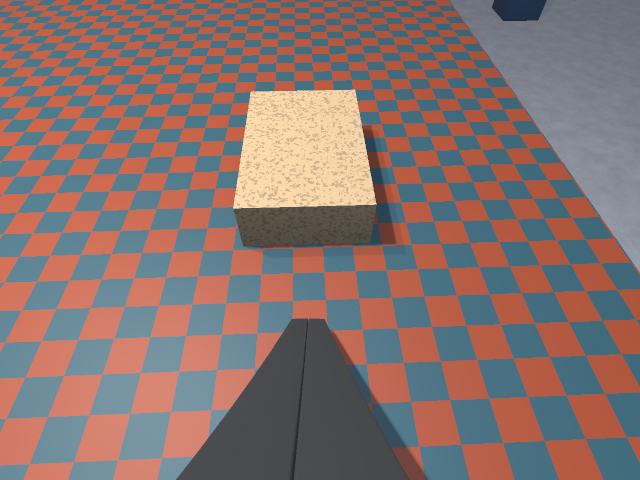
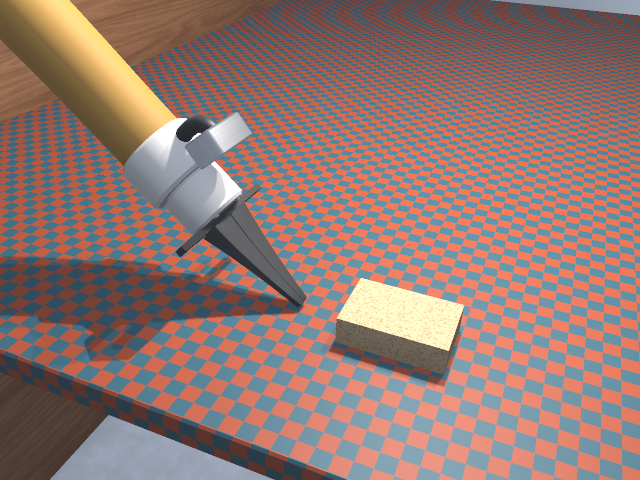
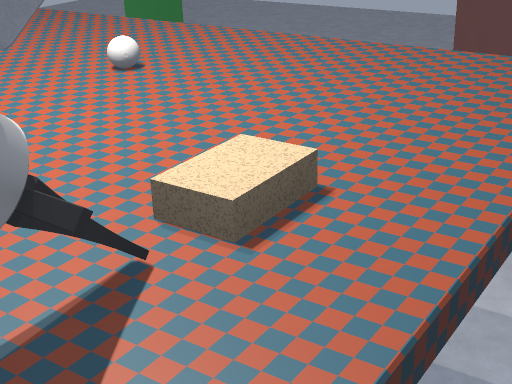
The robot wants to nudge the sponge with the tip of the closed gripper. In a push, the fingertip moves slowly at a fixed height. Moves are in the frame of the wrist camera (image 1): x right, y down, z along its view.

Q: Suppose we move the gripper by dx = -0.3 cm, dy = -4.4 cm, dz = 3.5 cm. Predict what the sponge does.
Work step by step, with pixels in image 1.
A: The push goes from [308, 323] to [305, 218].
In image 1, it goes mostly up.
The center of mass is at [304, 160]. Projected to the push's height, it's at [305, 171].
The push's line passes through the center of mass.
Pushing up, through the center of mass, slides it with almost no turn.
Answer: It slides along with almost no turn.
